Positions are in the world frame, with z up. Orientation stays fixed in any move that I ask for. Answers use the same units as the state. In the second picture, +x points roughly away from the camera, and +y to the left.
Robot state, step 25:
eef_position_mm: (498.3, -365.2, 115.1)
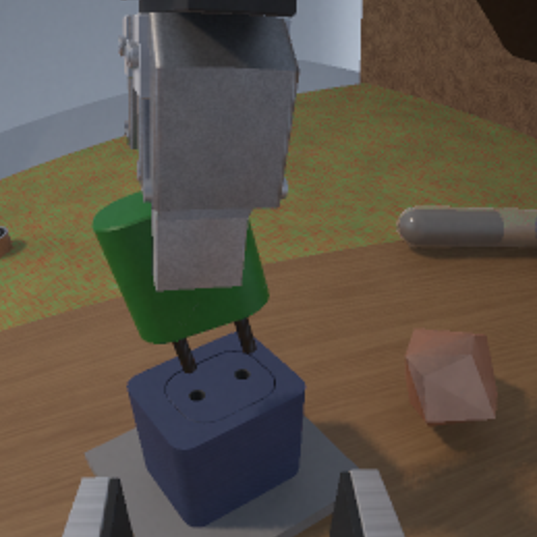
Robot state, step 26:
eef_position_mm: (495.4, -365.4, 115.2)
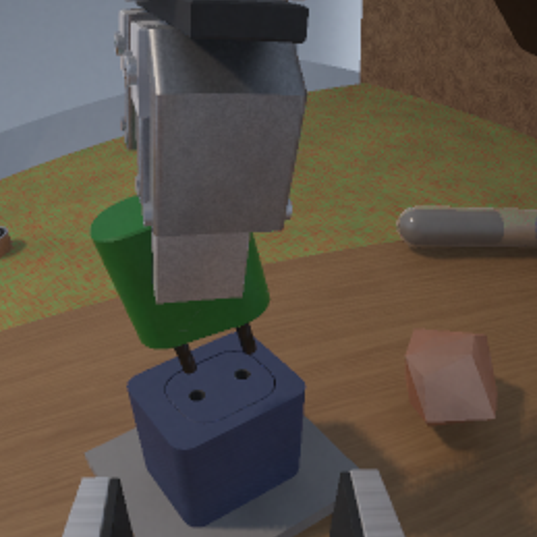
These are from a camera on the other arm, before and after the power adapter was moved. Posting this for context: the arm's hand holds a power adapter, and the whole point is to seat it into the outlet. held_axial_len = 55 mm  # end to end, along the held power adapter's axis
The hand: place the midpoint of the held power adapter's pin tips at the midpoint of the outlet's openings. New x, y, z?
(511.4, -363.2, 90.4)
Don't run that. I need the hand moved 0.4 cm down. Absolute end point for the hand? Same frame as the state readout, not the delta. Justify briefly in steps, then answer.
Now at (495.4, -365.4, 115.2)
Move by (0.0, 0.0, -4.0)
x: 495.4 + 0.0 = 495.4
y: -365.4 + 0.0 = -365.4
z: 115.2 - 4.0 = 111.2
Answer: (495.4, -365.4, 111.2)
